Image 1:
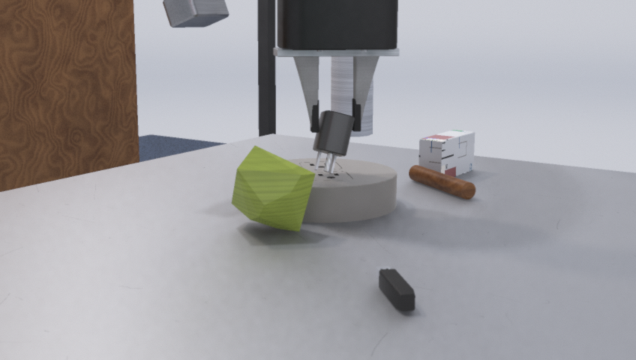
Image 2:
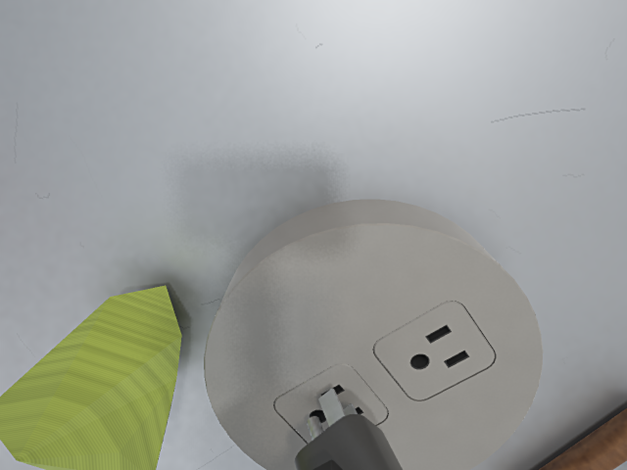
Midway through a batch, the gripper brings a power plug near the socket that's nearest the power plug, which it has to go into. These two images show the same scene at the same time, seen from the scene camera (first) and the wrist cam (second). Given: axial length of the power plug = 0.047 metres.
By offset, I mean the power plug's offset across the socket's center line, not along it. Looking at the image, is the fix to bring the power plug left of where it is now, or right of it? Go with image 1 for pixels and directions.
The fix is to bring it right.

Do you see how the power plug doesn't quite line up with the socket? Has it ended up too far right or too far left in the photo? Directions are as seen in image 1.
It's ended up too far left.

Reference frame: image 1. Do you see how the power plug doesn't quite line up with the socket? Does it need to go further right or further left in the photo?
It needs to go further right.

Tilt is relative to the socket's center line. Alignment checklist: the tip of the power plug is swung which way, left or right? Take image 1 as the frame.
left

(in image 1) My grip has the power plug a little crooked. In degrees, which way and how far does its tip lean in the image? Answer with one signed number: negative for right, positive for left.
12°

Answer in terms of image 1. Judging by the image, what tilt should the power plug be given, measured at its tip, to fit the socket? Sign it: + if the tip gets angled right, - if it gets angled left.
12°

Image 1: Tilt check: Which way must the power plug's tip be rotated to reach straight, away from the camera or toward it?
The tip must be rotated 14° away from the camera.

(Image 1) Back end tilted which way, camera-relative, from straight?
Away from the camera.

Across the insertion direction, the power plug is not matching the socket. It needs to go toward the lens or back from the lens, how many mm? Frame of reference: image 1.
Back from the lens, 0.7 mm.

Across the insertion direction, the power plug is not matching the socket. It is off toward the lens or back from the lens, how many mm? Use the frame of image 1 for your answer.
Toward the lens, 0.7 mm.
